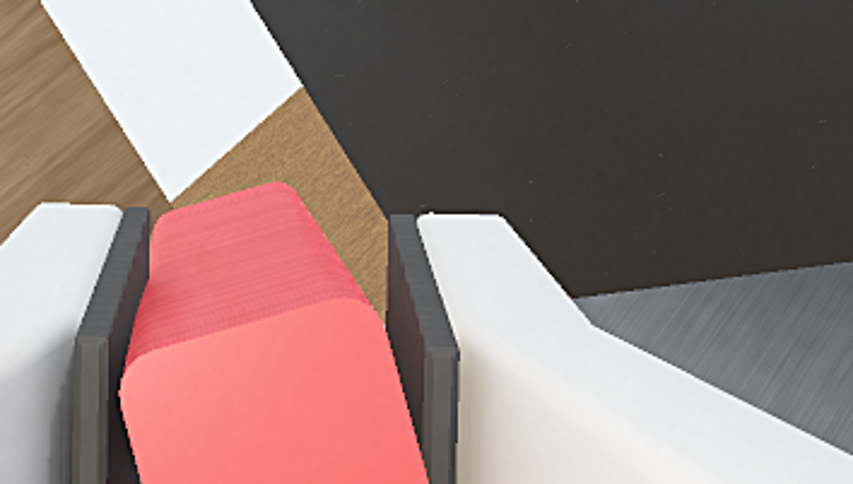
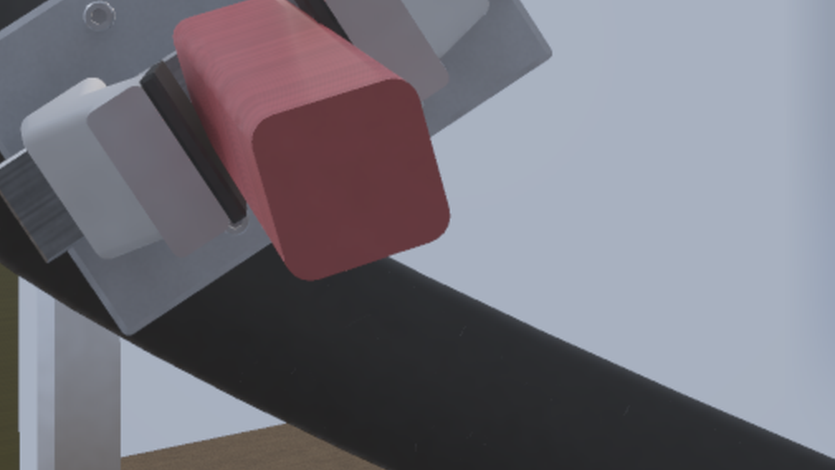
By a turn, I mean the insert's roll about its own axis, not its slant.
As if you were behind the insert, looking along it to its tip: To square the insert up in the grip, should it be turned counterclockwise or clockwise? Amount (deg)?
Clockwise, 17.0 deg

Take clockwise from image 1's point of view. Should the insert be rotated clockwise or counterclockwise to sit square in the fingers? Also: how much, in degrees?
Clockwise, 17.0 deg
